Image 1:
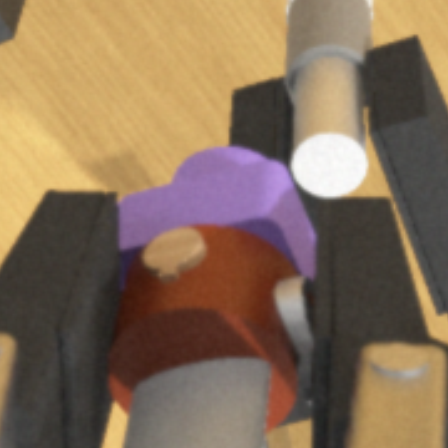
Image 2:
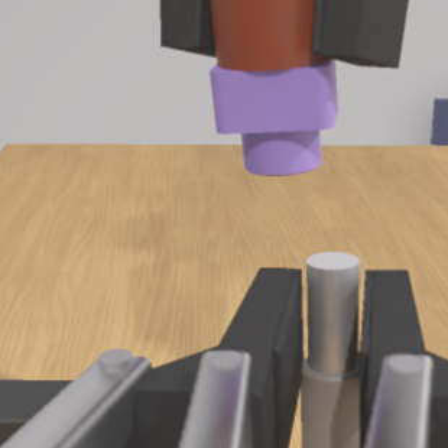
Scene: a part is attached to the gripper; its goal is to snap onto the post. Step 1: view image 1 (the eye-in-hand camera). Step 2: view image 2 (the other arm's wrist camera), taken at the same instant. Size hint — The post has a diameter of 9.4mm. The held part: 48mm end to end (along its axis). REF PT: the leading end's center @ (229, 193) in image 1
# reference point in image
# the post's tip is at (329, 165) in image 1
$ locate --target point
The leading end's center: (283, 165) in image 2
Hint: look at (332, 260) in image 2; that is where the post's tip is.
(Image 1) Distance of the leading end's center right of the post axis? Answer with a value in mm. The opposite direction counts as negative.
-12.0
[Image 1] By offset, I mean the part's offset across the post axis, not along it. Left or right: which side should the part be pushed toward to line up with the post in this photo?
right
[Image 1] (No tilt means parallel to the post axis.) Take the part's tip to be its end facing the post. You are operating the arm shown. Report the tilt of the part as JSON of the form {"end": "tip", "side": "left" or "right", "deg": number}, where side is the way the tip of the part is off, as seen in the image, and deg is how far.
{"end": "tip", "side": "right", "deg": 2}
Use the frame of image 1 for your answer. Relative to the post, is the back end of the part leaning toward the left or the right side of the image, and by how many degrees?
Toward the left side, 2 degrees
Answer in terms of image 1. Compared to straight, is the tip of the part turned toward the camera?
Yes
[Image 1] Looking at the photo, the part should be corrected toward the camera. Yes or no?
No
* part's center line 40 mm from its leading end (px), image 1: (192, 441)
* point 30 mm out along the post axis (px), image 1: (329, 311)
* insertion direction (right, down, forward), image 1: [0.06, -0.58, 0.81]
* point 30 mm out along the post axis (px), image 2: (332, 86)
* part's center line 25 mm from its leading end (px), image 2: (270, 20)
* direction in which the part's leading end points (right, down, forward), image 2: [0.05, 0.91, 0.41]
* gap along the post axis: 14.7 mm
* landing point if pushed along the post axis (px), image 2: (285, 244)
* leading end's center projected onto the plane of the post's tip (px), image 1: (235, 128)
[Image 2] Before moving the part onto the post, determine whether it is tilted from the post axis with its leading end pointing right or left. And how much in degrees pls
right, 3°
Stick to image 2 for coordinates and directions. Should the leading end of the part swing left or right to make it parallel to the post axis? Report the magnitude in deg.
left, 3°
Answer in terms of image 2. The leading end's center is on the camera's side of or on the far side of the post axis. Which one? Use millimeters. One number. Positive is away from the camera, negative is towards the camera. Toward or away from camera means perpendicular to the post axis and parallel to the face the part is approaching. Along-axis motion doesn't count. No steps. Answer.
9.7
